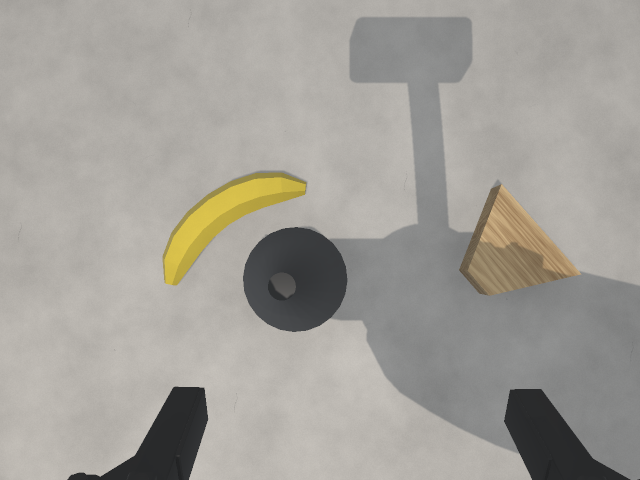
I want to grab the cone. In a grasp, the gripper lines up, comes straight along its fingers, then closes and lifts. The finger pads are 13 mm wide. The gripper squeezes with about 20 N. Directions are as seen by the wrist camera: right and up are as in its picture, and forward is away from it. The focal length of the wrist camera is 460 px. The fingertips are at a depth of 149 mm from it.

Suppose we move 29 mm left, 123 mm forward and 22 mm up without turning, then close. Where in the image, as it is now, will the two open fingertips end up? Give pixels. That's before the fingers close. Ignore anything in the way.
(209, 293) and (373, 293)

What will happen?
It's held firmly, and lifts cleanly.
